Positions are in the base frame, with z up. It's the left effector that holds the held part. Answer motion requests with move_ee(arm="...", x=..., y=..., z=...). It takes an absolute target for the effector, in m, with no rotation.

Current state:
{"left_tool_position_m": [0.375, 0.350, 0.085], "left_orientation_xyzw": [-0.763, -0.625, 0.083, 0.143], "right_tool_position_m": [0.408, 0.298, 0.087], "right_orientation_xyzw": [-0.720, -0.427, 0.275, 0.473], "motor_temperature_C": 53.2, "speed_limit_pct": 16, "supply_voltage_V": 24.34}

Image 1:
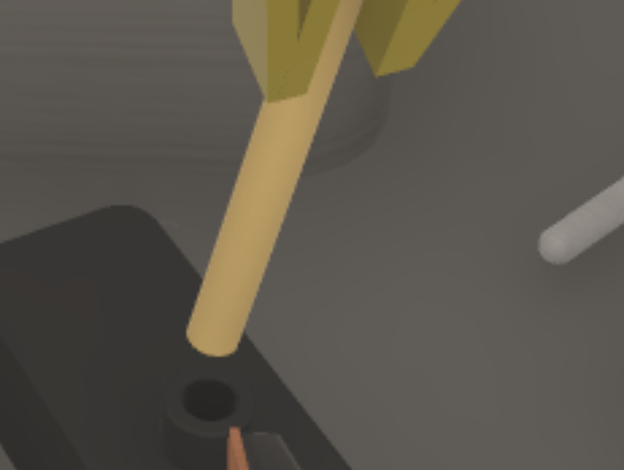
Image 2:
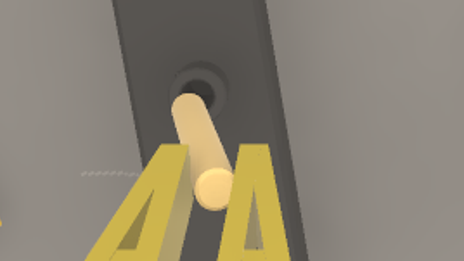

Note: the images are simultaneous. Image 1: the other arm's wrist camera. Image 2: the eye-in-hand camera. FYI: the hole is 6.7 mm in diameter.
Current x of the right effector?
0.408

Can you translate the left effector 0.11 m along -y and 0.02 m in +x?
move_ee(arm="left", x=0.395, y=0.240, z=0.085)
